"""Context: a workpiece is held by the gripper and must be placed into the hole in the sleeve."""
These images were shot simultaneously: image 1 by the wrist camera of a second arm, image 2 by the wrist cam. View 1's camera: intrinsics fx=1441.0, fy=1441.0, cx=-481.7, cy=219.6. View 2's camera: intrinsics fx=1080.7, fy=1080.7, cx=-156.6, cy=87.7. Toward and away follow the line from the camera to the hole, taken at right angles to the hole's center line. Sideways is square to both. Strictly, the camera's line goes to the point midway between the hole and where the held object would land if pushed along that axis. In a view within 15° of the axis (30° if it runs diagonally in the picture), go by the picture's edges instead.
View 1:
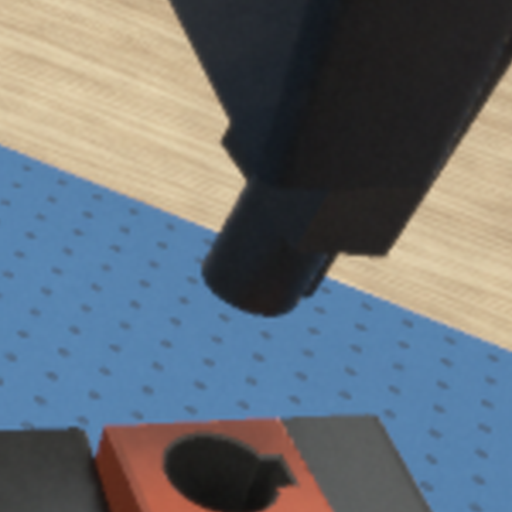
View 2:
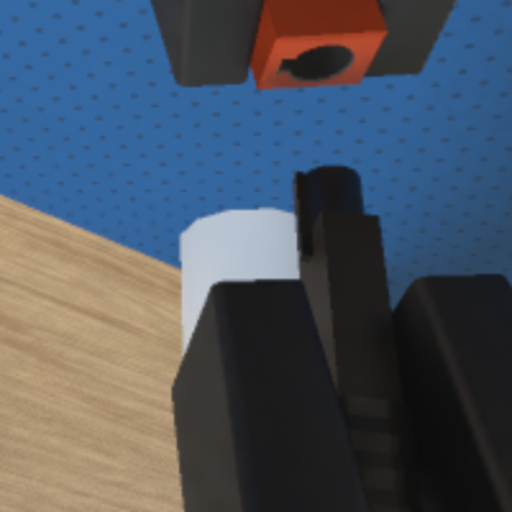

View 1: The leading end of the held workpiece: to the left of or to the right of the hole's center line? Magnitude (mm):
2.1 mm left
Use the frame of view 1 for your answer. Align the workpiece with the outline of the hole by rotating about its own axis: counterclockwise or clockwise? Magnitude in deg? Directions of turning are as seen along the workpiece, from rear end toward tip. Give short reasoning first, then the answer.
Across its tip, its midline runs from [195, 282] to [298, 290]
Matched to the hole, that would run from [195, 282] to [299, 290]
So it's rolled about 1° counterclockwise
Final answer: 1° clockwise
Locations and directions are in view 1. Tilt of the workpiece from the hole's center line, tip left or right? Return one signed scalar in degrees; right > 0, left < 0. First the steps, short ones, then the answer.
Tip at [247, 286]
10 mm back along its center line: [321, 158]
If it were straight, that would be at [291, 158]
The difference has a component of 28.0 px right
At about 19.3 px/mm, that's 28.0 / 19.3 = 1.5 mm
Its rear end leans asin(1.5 / 10) = 9° that way, so its tip points left
Final answer: -9
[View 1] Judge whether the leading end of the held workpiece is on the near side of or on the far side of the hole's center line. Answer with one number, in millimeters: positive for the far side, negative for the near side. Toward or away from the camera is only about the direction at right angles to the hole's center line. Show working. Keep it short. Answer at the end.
View 1: tip at [247, 286], hole at [220, 473]
View 2: tip at [331, 177], hole at [320, 63]
Let g be the gap along the axis, d the offset away from view 1's camera, and s the offset to the right in view 1
s ≈ -2.1 mm
In view 1 it looks 11.5 mm out along the axis: 0.71 g + 0.7 d + 0.01 s = 11.5
In view 2 it looks -2.5 mm across the axis (right is positive): -0.84 d - 0.55 s = -2.5
Solving: g = 11.9 mm, d = 4.4 mm
Final answer: 4.4
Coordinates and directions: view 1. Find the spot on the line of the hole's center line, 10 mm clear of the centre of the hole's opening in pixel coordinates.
[261, 363]
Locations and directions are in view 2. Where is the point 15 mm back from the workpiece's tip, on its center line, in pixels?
[343, 305]
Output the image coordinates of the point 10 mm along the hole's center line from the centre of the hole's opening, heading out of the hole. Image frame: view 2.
[345, 139]
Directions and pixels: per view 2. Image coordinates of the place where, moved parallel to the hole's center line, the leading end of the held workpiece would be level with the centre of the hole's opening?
[303, 88]
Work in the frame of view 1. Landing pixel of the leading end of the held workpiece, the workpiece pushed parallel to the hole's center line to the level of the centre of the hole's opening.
[201, 417]
